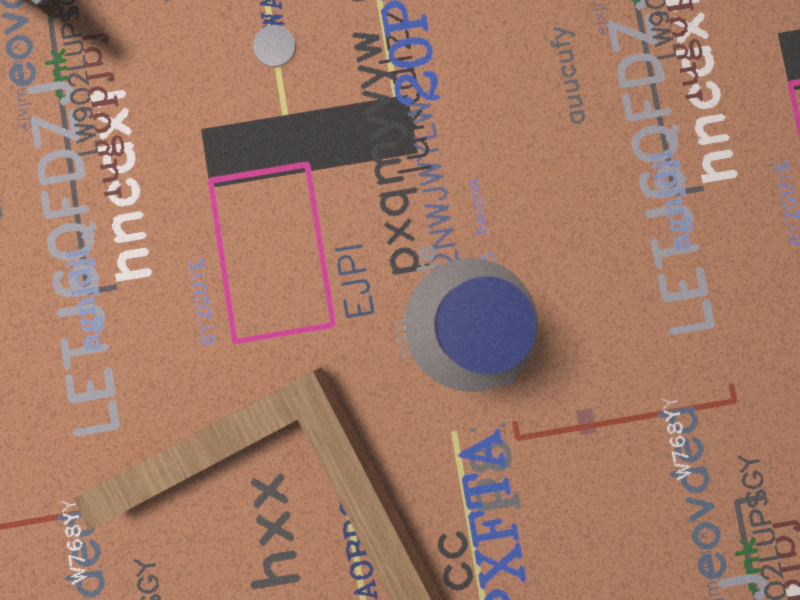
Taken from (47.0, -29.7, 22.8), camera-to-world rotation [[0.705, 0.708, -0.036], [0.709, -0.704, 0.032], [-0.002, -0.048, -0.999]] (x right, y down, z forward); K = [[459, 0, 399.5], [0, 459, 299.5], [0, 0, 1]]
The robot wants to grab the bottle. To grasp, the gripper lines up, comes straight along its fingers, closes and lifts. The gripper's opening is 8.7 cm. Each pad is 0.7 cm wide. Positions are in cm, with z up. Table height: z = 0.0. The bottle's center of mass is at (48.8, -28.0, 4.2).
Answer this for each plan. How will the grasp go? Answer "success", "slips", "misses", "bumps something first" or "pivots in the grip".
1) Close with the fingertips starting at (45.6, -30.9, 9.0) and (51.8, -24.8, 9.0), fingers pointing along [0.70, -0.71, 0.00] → success
